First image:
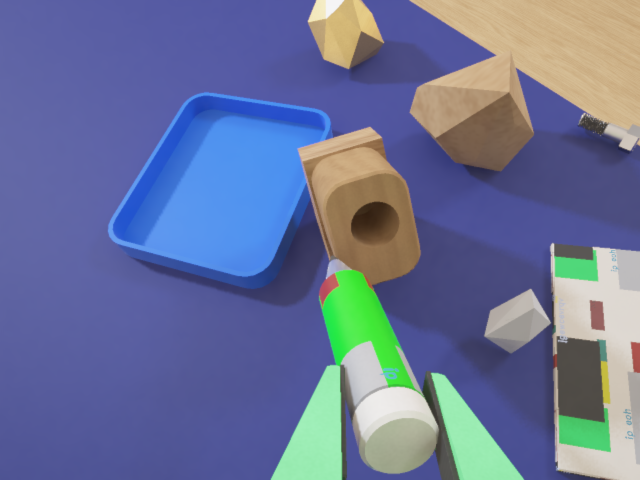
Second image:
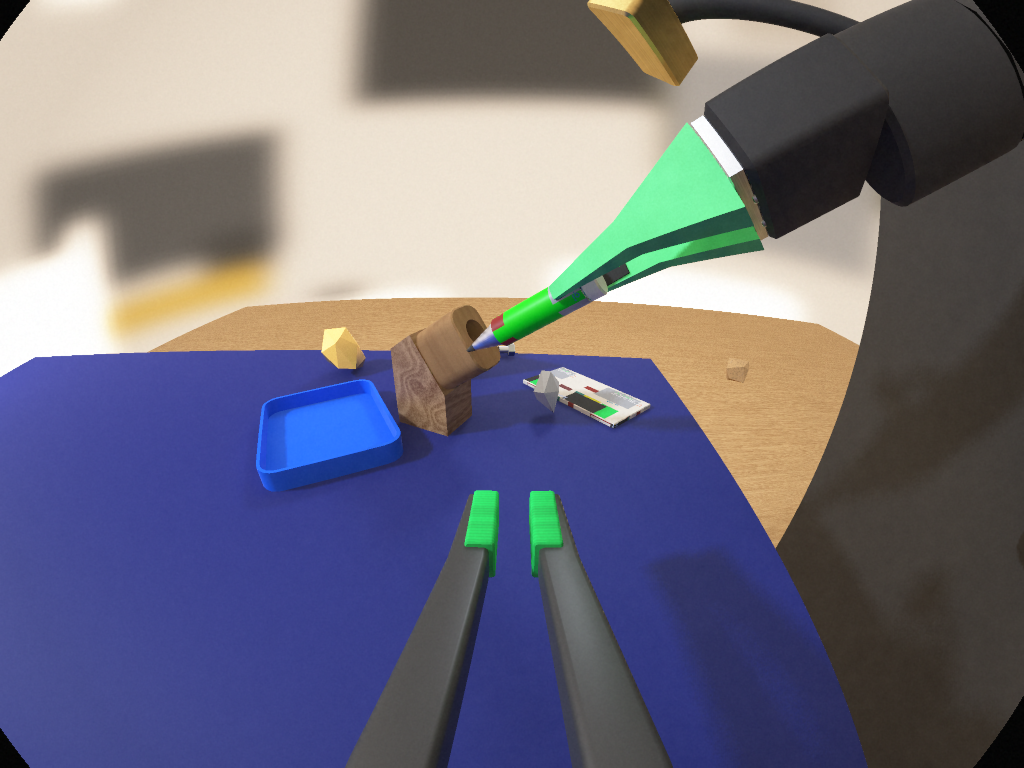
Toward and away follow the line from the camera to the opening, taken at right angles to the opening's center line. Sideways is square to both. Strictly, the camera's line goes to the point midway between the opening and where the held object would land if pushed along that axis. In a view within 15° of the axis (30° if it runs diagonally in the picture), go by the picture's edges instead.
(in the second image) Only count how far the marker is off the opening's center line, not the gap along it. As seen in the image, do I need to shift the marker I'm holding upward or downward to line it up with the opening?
upward

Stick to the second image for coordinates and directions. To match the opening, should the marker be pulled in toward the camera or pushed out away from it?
Pushed out

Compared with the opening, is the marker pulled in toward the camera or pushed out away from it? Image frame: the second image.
Pulled in

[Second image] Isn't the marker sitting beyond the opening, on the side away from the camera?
No
